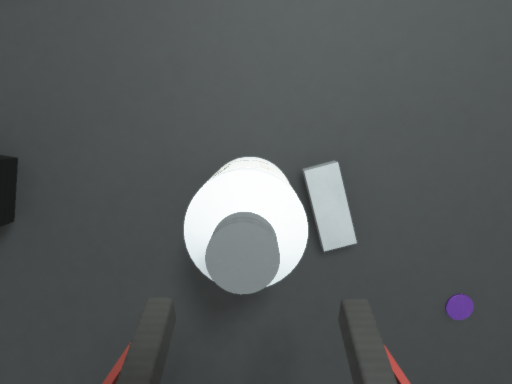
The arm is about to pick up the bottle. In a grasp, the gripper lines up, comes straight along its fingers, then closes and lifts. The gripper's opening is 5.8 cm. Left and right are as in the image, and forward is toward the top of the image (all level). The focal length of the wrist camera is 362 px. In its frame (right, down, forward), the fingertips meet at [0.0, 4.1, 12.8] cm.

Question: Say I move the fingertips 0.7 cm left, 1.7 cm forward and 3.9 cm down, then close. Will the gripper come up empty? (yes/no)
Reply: no
